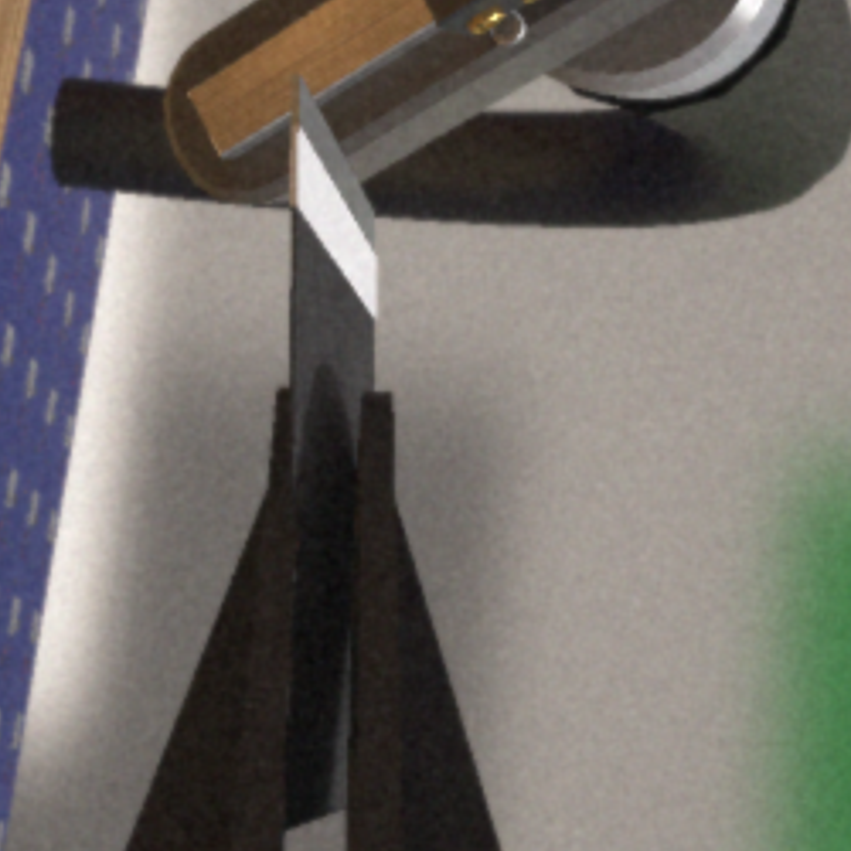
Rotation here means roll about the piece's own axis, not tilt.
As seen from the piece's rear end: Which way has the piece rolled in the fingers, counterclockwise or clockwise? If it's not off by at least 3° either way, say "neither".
Counterclockwise
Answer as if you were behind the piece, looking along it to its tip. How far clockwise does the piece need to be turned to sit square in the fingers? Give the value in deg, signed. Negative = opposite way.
+13
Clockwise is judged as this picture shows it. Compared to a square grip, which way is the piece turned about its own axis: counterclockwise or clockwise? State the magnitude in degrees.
13° counterclockwise
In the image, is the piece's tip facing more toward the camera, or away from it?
Away
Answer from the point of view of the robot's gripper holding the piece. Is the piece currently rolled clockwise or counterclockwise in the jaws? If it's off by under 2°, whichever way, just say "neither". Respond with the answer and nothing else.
Counterclockwise
